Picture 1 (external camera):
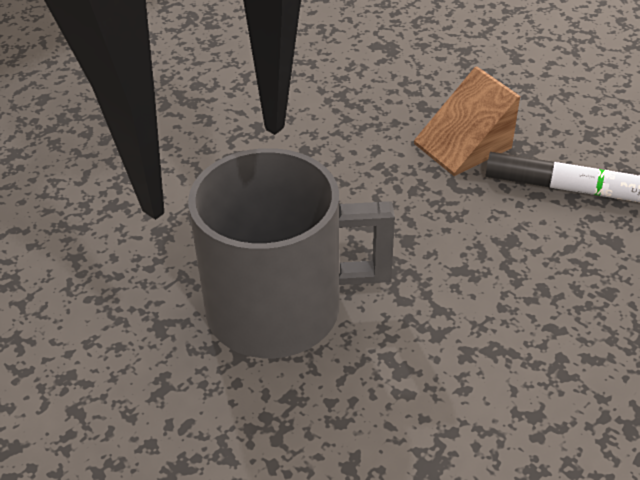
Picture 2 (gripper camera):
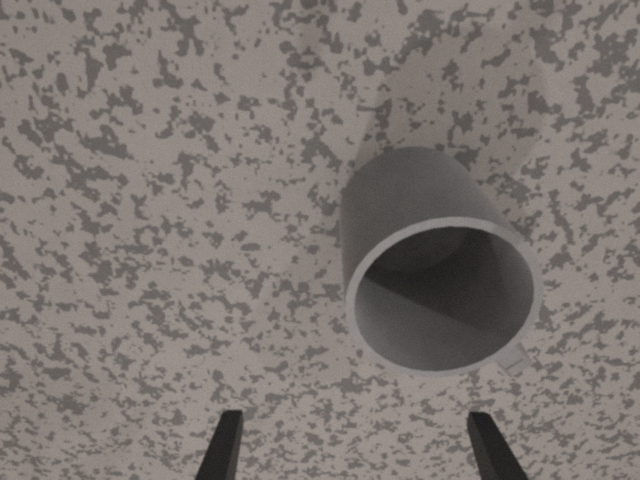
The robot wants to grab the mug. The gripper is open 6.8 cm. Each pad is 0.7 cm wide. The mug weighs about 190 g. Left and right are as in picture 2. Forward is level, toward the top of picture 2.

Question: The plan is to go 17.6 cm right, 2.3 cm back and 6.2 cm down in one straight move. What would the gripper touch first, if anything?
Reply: Nothing
